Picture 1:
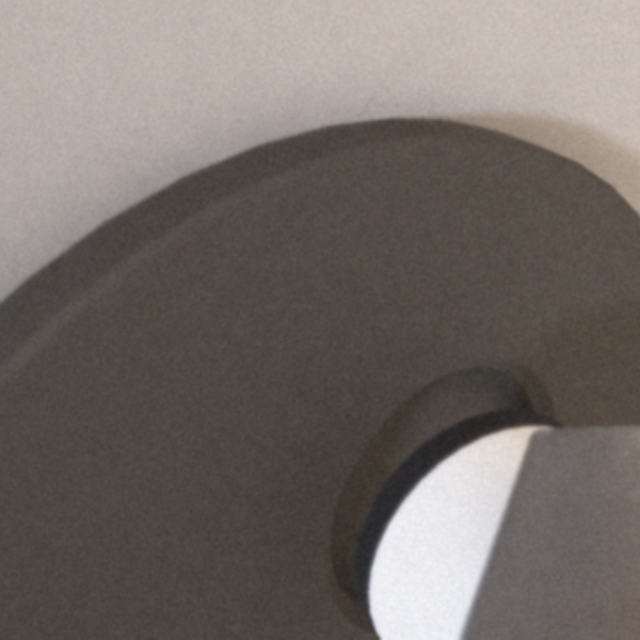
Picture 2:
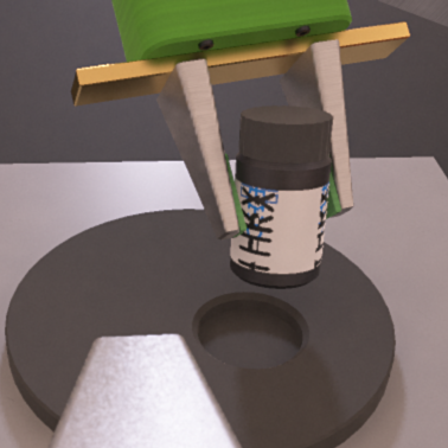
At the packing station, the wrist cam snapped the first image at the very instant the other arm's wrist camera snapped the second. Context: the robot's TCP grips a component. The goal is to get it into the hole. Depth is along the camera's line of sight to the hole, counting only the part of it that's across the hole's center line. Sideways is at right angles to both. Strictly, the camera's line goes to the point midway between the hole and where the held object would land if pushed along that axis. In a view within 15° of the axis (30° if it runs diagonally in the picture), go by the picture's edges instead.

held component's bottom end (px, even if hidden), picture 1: [471, 521]
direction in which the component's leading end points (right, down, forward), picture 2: [0.00, 0.91, 0.40]
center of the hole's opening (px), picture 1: [452, 497]
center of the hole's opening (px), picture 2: [250, 328]
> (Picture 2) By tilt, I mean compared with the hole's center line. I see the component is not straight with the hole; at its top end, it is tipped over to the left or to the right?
It is tipped to the left.
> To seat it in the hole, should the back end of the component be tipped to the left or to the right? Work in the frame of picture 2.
right
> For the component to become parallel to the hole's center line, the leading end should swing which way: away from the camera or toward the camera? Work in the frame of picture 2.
away
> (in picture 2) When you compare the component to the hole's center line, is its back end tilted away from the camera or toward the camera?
away
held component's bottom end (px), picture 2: [274, 273]
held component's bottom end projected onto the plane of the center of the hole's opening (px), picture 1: [391, 465]
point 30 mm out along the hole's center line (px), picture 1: [619, 613]
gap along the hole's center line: 14.9 mm
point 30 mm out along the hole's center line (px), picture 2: [257, 257]
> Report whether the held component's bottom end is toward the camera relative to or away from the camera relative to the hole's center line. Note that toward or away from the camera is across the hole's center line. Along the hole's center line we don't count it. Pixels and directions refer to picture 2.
away
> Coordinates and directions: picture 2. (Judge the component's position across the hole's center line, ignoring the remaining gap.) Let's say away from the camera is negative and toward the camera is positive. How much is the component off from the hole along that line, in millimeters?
-13.0 mm
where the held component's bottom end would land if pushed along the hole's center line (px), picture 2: [270, 306]
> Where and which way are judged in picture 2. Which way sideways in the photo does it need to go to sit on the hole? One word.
left
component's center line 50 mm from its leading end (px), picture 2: [285, 129]
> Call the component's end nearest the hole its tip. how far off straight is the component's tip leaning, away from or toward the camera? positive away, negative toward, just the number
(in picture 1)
+11°
